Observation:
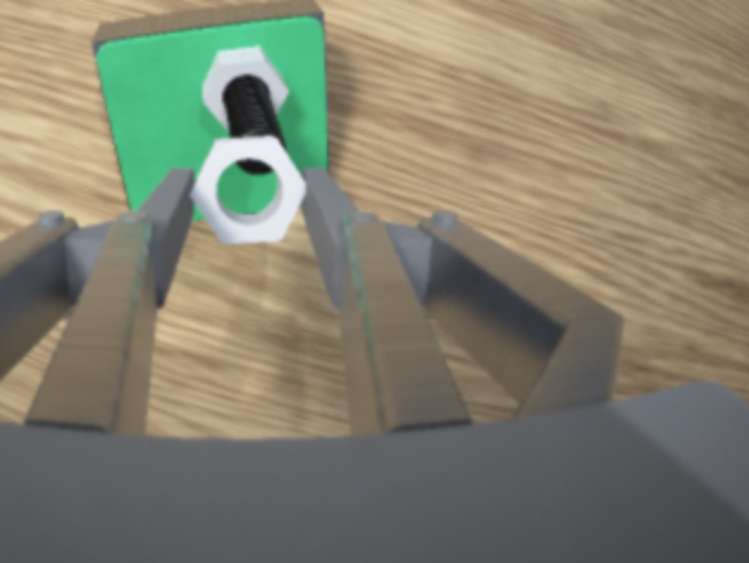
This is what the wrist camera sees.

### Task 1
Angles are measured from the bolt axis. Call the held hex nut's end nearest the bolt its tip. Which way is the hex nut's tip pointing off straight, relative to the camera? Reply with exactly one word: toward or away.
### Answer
away
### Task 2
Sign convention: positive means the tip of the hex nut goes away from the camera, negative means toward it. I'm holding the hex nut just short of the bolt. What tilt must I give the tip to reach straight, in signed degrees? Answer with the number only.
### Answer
-26
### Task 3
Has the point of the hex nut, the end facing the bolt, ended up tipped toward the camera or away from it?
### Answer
Away from it
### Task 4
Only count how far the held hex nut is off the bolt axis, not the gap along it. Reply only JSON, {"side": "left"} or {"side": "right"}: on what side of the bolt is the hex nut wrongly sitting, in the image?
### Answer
{"side": "left"}
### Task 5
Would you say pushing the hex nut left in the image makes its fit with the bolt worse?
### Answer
Yes
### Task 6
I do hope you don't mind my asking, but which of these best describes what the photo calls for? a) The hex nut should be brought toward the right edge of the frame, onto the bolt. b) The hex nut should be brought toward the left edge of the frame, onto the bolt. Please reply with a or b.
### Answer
a
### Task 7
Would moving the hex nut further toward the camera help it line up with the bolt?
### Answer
Yes
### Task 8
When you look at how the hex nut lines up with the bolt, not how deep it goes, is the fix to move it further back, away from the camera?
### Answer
No
